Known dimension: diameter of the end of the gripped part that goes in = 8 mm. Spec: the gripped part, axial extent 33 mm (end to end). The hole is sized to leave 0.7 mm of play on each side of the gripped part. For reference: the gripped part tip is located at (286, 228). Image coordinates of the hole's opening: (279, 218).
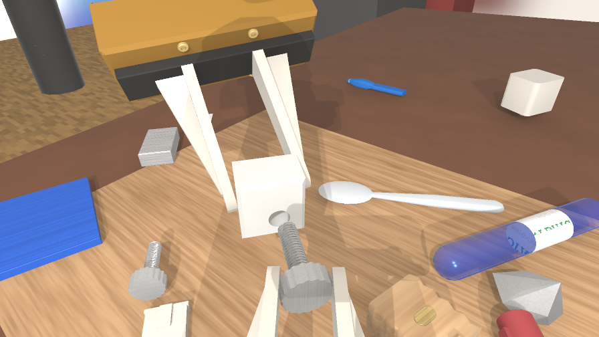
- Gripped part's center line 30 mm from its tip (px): (305, 289)
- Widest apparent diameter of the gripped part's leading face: 18 px
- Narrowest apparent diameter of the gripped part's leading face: 12 px
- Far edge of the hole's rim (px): (281, 226)
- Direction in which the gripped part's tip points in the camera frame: [-0.25, -0.59, 0.77]
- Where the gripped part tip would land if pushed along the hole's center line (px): (283, 218)
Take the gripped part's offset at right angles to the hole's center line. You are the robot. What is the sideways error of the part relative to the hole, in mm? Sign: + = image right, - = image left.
+1.9 mm
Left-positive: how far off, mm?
-1.9 mm
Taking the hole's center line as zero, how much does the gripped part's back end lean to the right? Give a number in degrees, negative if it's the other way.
1
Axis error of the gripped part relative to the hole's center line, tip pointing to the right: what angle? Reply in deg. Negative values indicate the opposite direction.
-1
